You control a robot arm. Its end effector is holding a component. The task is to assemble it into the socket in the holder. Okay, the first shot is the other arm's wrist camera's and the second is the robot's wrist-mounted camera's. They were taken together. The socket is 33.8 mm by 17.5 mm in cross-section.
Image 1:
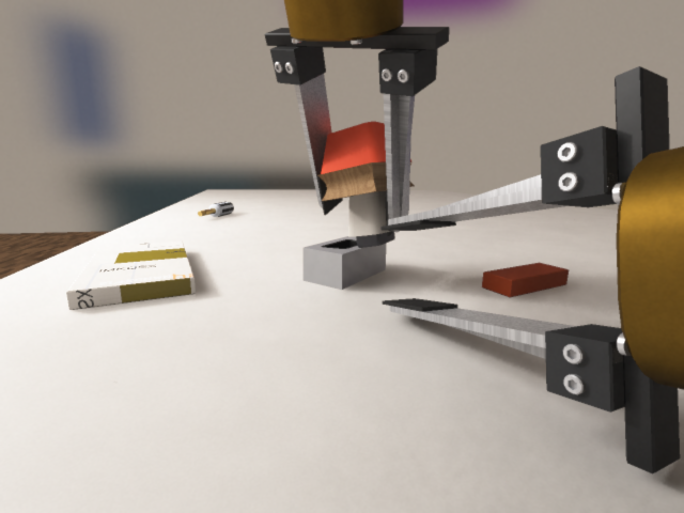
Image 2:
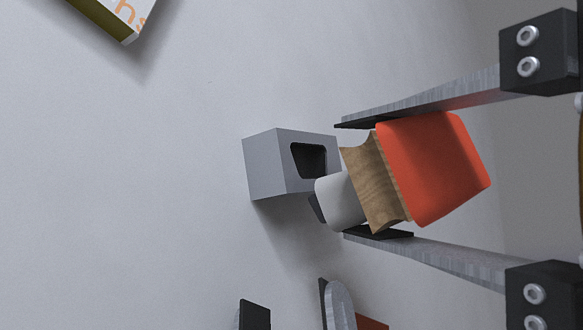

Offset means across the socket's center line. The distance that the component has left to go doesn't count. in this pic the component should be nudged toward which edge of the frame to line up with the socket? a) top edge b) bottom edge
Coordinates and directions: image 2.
a

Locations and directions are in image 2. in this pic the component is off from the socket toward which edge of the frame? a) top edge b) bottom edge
b

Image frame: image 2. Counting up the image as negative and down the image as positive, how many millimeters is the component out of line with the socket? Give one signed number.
+25.5 mm

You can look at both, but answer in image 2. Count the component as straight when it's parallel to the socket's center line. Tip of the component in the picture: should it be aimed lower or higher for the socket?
higher

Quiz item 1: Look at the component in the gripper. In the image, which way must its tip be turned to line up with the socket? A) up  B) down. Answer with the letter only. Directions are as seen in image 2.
A

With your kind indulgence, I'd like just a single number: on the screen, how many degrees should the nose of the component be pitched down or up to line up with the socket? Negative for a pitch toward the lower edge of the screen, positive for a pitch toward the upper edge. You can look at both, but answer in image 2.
+11.3°
